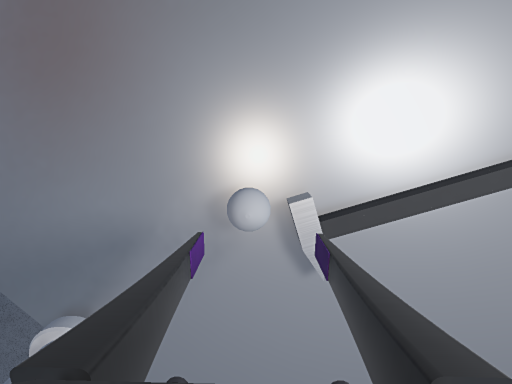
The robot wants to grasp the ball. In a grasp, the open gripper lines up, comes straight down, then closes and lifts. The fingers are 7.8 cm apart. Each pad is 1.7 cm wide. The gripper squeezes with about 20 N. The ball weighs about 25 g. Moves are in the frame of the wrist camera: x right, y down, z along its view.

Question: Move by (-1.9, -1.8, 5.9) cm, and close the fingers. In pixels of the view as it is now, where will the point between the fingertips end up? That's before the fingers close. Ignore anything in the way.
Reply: (238, 211)

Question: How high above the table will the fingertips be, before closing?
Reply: 2.6 cm

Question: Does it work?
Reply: Yes.
